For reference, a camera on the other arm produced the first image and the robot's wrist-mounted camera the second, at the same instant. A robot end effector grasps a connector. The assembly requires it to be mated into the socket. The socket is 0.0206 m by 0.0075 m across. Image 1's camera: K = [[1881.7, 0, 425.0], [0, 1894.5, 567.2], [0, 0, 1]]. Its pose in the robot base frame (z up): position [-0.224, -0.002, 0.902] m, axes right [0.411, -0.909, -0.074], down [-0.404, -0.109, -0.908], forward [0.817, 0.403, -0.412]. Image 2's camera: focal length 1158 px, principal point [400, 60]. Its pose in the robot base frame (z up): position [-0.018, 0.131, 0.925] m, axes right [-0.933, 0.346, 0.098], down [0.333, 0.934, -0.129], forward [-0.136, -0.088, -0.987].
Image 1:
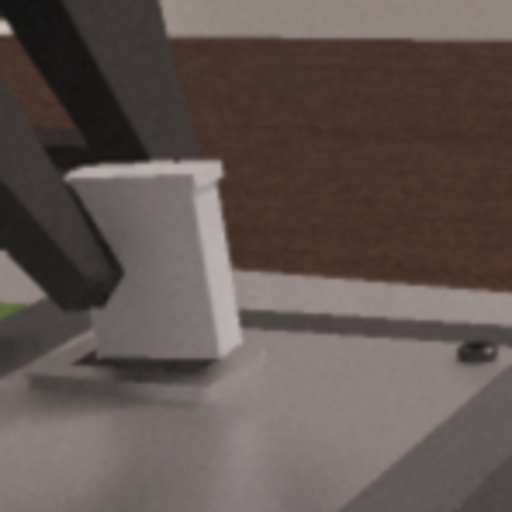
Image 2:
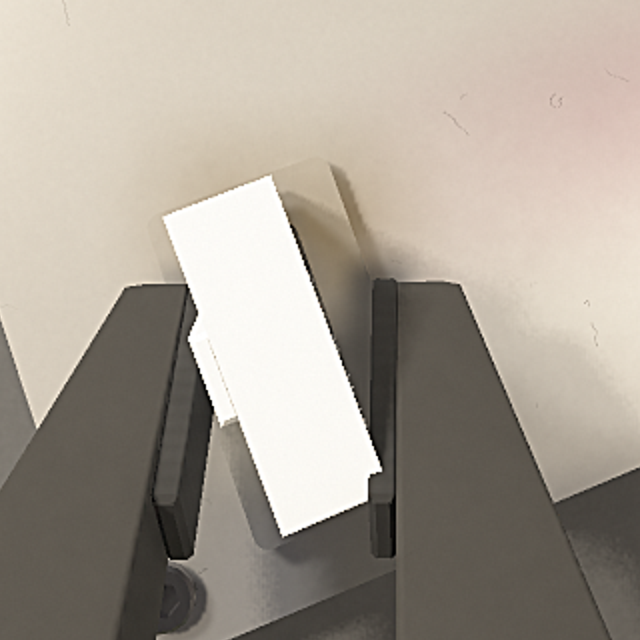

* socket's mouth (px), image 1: [145, 361]
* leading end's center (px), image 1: [169, 351]
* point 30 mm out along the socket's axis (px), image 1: [114, 143]
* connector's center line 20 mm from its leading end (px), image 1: [144, 206]
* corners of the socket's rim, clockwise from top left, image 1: [68, 364], [97, 348], [222, 357], [194, 374]
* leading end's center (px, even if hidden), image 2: [275, 302]
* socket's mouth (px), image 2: [292, 348]
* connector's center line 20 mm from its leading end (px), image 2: [276, 341]
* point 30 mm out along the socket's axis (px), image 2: [295, 407]
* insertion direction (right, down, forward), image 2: [-0.10, 0.13, 0.99]
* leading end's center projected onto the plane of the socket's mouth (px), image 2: [275, 300]
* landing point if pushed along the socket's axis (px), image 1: [171, 363]
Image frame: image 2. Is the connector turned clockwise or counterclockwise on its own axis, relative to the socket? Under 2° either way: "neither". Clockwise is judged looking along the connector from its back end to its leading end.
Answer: neither
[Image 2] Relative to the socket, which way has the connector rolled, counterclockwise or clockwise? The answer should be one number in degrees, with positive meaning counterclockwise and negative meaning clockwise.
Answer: +1
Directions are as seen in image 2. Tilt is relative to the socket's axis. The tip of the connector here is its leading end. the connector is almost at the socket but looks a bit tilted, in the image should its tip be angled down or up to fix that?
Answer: its tip should be angled down.
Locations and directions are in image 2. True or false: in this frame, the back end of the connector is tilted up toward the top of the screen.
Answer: False
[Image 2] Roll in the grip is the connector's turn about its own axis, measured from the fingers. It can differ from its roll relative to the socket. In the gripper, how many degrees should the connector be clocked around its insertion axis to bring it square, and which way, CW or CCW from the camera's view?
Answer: 20° CW
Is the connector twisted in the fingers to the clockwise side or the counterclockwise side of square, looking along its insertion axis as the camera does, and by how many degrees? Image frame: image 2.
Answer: the counterclockwise side, 20 degrees
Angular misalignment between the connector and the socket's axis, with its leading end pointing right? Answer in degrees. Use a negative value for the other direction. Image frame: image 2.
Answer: -1
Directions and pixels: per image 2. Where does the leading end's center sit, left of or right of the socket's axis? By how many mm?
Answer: left, 1.5 mm
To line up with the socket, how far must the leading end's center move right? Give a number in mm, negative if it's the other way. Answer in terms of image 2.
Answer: +1.5
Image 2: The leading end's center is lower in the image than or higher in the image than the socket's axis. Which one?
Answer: higher
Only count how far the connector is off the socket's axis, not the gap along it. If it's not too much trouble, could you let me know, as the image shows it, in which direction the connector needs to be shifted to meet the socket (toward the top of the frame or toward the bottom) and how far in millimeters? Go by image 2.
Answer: Toward the bottom of the frame, 4.0 mm
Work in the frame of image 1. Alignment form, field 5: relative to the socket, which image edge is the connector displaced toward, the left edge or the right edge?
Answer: Right edge
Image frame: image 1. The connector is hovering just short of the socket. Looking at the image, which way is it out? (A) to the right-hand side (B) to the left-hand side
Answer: A
